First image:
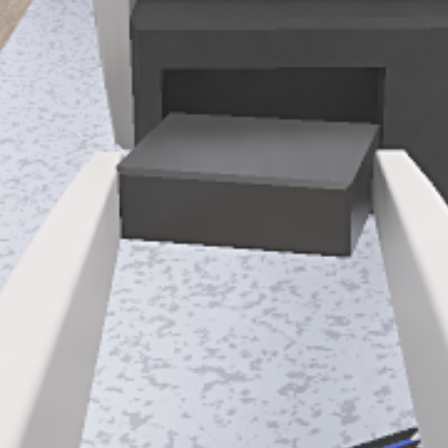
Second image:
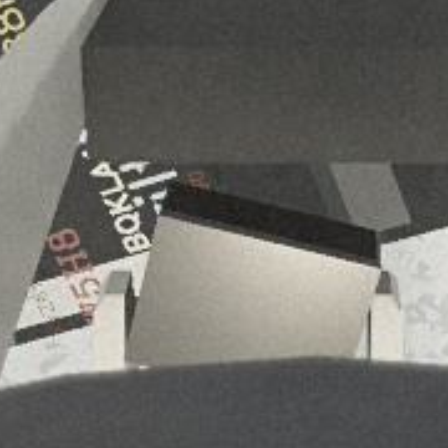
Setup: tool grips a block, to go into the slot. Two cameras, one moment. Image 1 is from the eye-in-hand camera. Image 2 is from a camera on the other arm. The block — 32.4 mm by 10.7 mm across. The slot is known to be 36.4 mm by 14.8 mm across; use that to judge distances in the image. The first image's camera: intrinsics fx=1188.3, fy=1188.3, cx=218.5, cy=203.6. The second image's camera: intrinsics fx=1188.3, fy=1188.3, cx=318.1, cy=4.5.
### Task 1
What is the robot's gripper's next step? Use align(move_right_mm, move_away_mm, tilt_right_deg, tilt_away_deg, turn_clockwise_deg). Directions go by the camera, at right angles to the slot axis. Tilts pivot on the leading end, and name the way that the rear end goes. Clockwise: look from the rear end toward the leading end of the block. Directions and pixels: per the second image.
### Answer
align(0.0, -1.0, 14, 0, 1)
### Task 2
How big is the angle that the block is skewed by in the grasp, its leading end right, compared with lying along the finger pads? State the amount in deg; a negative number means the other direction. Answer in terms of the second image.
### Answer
+14
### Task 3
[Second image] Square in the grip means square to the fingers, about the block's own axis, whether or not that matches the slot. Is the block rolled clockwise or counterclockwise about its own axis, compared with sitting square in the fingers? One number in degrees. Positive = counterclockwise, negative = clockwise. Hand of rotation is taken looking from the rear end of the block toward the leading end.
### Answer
+1
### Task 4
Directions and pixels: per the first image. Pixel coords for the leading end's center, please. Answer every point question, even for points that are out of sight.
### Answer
(274, 150)
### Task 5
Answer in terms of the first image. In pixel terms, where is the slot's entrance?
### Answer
(272, 111)
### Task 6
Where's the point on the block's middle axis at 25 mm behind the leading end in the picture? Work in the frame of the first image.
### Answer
(231, 212)
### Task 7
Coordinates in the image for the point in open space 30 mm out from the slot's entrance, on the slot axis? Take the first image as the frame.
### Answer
(276, 178)
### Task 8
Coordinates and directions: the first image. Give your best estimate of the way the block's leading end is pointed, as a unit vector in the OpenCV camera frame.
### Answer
[0.27, -0.37, 0.89]
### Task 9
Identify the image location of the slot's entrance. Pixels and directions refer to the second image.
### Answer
(273, 121)
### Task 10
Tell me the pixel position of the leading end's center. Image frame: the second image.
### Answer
(273, 220)
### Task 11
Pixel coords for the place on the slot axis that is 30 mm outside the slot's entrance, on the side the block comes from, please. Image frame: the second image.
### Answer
(275, 310)
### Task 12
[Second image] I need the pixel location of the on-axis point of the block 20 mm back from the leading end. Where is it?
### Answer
(241, 337)
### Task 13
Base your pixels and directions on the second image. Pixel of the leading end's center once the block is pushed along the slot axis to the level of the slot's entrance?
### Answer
(272, 118)
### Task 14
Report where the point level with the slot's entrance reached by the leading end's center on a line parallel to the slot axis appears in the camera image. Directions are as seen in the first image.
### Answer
(272, 117)
